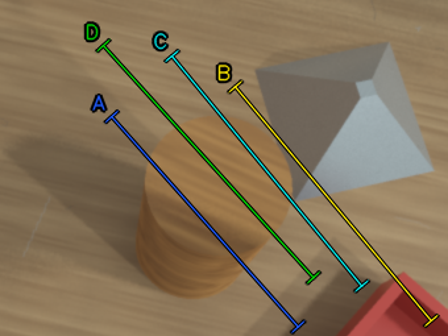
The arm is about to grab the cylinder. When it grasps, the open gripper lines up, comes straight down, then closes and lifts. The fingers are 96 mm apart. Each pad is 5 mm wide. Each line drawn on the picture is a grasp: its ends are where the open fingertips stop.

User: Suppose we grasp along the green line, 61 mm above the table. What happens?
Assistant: It's held firmly, and lifts cleanly.
